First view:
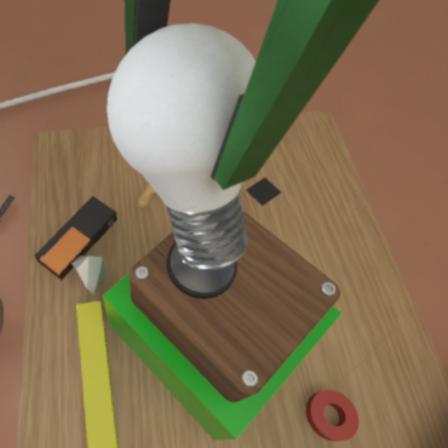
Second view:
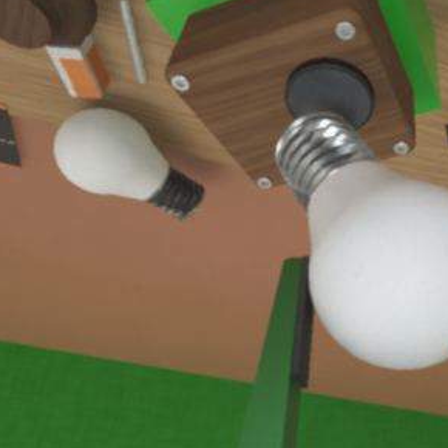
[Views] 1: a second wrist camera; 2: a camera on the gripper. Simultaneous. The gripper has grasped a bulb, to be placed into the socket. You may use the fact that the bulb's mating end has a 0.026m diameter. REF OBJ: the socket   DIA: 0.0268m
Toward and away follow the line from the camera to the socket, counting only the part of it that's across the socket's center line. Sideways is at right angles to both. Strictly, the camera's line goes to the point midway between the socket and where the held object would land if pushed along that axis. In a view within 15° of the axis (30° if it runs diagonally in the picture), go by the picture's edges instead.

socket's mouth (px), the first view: [202, 262]
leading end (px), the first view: [212, 248]
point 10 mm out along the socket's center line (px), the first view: [205, 252]
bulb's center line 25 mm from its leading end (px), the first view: [201, 192]
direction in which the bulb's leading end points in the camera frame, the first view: [0.27, 0.80, 0.53]
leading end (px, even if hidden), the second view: [313, 145]
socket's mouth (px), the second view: [329, 103]
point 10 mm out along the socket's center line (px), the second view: [327, 123]
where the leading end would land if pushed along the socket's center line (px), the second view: [319, 101]
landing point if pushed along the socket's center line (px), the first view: [204, 269]
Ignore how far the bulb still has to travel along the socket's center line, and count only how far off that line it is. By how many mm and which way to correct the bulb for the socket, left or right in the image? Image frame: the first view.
2 mm left
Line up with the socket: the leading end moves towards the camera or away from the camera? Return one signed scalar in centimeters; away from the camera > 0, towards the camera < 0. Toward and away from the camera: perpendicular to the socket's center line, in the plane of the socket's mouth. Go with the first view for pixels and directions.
0.3
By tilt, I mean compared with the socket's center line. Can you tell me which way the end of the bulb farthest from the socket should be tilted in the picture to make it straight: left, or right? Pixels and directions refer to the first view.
Right
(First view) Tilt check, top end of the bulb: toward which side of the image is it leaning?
Left
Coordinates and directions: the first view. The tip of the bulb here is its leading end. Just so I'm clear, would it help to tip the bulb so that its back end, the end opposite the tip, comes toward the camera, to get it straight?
Yes
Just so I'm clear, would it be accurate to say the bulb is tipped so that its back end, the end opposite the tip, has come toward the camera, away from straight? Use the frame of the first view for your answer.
No
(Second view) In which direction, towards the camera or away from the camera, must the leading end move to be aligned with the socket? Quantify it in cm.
0.0 cm
